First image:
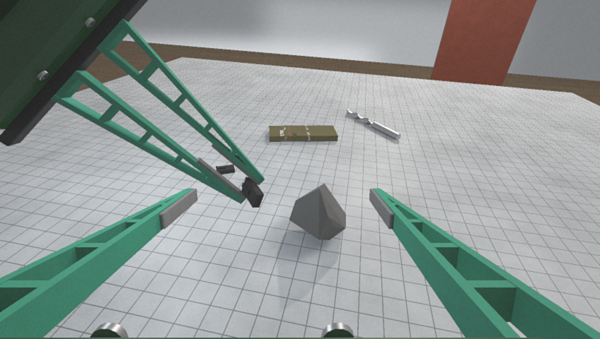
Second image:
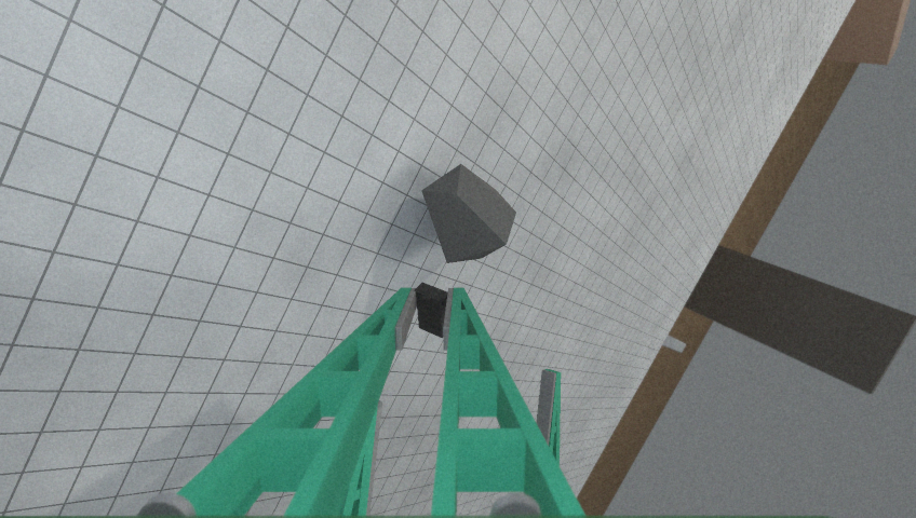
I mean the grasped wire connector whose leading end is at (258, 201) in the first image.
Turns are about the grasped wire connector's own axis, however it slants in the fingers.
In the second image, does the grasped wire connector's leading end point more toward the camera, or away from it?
Away
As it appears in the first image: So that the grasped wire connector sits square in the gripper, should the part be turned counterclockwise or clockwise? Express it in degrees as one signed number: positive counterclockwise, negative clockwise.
-29.5
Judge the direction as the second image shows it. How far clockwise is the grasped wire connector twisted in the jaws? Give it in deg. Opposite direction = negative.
29.5
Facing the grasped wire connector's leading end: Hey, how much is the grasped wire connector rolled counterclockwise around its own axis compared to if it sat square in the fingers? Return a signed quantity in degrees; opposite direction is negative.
29.5
